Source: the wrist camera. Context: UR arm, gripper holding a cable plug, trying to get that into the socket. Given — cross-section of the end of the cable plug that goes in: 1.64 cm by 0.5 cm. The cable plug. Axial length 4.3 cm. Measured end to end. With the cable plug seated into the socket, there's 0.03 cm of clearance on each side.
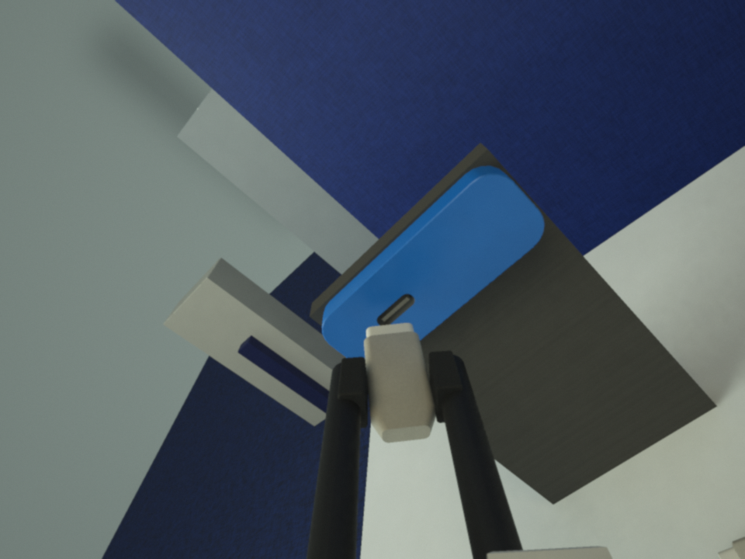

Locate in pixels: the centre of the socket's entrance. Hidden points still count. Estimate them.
[395, 310]
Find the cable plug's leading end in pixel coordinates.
[389, 329]
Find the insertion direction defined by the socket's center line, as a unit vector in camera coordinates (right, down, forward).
[-0.02, -0.46, 0.89]
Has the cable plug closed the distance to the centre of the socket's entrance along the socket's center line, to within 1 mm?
No
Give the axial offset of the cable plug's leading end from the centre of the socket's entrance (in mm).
11
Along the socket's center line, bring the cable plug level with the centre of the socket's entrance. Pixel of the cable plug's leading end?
[387, 313]
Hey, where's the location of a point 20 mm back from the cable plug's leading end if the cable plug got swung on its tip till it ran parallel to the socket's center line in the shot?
[393, 365]
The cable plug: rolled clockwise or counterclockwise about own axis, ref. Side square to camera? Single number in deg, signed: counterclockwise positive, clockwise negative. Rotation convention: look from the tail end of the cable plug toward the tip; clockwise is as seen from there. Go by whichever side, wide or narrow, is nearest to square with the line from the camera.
-4
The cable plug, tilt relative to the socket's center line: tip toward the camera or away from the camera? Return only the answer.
Toward
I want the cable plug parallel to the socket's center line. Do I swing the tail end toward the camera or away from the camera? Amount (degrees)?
8 degrees toward
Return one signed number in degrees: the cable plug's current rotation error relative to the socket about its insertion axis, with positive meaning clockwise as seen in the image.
41
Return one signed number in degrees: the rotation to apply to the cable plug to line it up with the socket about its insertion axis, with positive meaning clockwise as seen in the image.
-41
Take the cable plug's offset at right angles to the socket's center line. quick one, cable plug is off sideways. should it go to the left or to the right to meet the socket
to the right
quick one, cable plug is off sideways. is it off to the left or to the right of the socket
to the left
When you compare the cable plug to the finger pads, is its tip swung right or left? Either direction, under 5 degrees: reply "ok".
ok
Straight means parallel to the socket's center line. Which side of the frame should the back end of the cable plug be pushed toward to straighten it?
Left
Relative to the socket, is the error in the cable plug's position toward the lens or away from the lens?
Away from the lens
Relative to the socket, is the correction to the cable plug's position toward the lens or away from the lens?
Toward the lens
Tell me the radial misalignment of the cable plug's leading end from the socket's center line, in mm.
3
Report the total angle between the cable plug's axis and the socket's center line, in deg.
8
